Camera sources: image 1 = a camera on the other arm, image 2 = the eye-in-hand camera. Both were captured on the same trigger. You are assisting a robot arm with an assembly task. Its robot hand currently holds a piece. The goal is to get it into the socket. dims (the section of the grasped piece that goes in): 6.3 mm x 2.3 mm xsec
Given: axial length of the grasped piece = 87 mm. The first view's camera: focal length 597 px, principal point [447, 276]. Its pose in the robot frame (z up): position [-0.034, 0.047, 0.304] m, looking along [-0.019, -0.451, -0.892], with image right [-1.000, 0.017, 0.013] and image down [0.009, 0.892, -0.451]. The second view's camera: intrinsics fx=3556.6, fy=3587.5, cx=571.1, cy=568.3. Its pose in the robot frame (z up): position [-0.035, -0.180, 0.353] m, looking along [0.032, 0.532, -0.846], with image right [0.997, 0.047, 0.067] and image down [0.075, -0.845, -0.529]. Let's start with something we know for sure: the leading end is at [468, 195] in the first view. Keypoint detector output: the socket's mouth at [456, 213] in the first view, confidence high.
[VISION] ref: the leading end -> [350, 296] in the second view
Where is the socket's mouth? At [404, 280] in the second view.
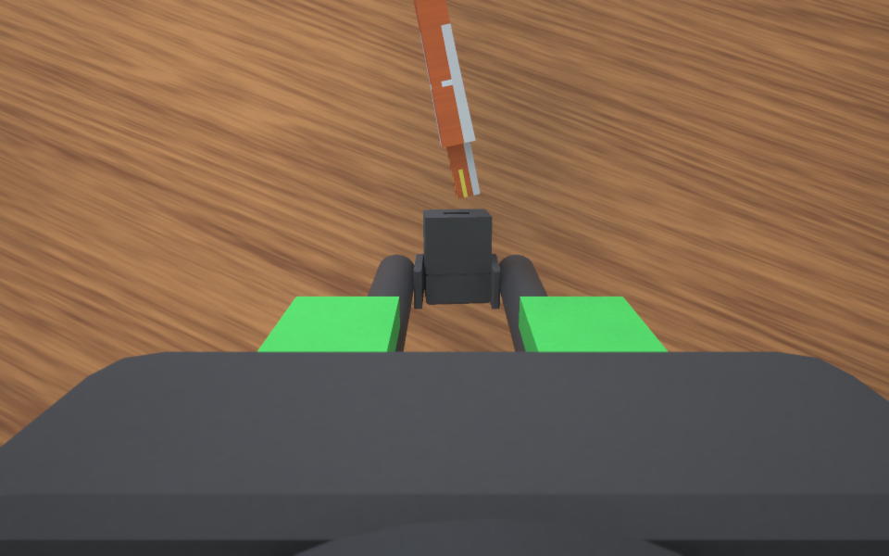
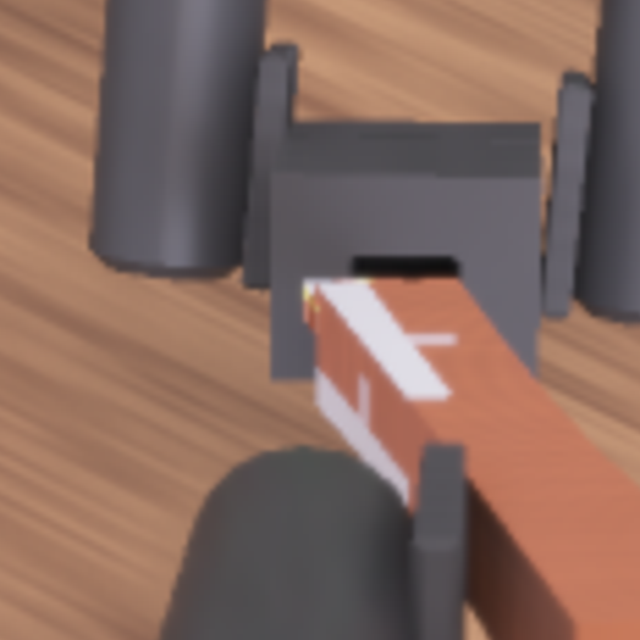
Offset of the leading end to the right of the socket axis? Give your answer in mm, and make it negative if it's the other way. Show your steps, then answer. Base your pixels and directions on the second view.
Leading end at [350, 296], socket at [404, 280]
Gap along the axis ≈ 4.6 mm
Pushed straight in, it lands at [354, 281]
Its miss has a component of 50.5 px to the left
Scale that way ≈ 15.38 px/mm
Offset = 50.5 / 15.38 = 3.3 mm
Final answer: -3.3
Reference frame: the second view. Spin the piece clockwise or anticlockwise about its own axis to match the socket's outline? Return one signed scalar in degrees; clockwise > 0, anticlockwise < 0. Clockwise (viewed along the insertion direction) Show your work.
Across its leading end, its midline runs from [301, 297] to [399, 294]
Matched to the socket, that would run from [301, 297] to [399, 295]
So it's rolled about 1° anticlockwise
Final answer: +1
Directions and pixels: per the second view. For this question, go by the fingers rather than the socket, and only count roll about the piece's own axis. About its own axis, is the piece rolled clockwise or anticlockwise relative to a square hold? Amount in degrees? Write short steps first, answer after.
Across its leading end, its midline runs from [301, 297] to [399, 294]
Square in the fingers, that would run from [301, 297] to [399, 294]
So it's rolled about 0°
Final answer: 0°
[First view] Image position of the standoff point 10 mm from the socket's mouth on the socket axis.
[456, 176]
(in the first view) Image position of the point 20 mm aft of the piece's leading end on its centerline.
[453, 121]
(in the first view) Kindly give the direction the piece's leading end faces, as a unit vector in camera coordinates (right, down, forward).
[0.20, 0.94, 0.28]
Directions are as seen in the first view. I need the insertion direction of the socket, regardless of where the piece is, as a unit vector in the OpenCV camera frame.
[0.00, 0.96, 0.26]
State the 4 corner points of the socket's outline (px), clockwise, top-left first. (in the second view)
[349, 255], [460, 257], [459, 305], [349, 303]
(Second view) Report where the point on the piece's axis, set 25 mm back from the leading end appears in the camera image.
[418, 380]
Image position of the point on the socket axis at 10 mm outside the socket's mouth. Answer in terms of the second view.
[399, 311]
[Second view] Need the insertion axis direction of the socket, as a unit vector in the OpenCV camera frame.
[-0.01, -0.27, 0.96]
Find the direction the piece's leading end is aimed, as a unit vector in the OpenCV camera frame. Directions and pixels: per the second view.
[-0.21, -0.26, 0.94]
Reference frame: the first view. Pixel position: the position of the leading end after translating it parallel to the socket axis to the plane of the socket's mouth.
[468, 212]
